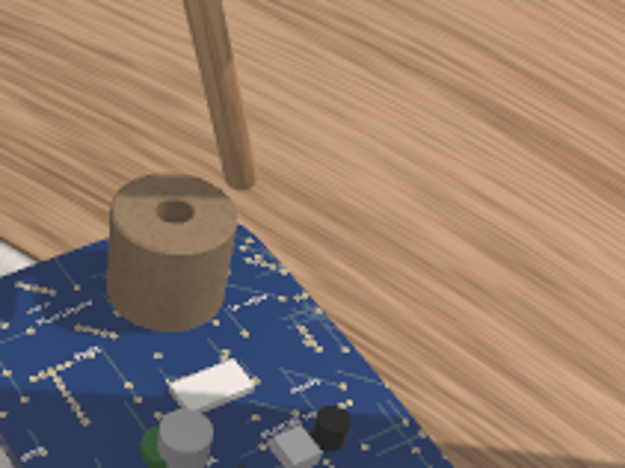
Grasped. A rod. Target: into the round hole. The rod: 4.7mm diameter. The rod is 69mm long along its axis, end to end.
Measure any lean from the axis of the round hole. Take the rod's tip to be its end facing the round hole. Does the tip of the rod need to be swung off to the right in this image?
No.
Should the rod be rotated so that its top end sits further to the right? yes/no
yes
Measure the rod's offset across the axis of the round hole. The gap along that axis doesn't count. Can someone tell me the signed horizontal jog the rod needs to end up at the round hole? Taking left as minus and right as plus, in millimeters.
-9.1 mm
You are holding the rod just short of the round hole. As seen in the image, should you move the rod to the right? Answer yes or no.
No
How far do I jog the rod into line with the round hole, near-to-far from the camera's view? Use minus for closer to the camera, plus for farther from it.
-7.0 mm
